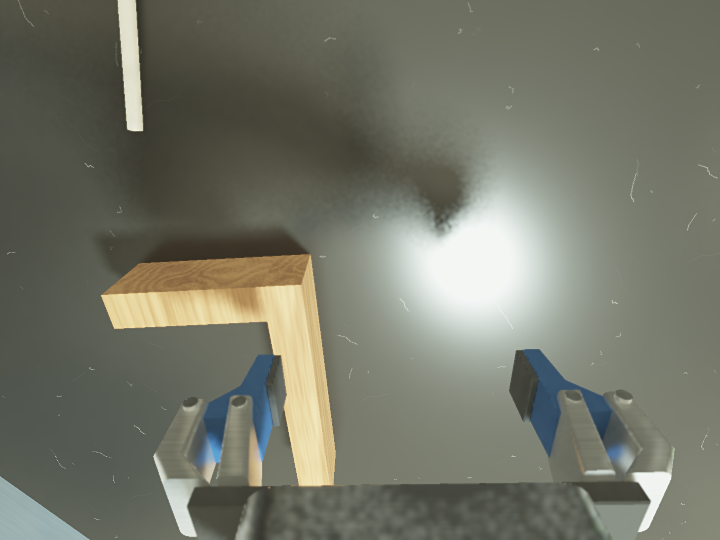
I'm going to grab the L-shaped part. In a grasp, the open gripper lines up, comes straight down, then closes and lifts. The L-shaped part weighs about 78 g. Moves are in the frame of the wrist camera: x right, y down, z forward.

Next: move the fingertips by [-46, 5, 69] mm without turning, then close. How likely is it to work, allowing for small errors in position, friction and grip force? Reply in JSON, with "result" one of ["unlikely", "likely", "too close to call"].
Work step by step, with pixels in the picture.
Open fingertips: [225, 350] and [380, 347]
Their height above the table: 8 mm
Way in: clear.
The fingers overlap it by 25 mm from their tips.
Width at the pads: 17 mm
Once gripped, the pads press on it head-on.
Weight: about 78 g
Center of mass: [273, 358], 15 mm horizontally from the middle of where it's gripped
The pads can hold that.
Answer: {"result": "likely"}

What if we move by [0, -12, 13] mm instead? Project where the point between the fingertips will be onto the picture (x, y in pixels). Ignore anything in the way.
[394, 334]

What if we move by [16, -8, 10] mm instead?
[435, 346]

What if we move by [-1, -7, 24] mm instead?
[390, 343]

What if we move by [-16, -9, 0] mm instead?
[355, 348]
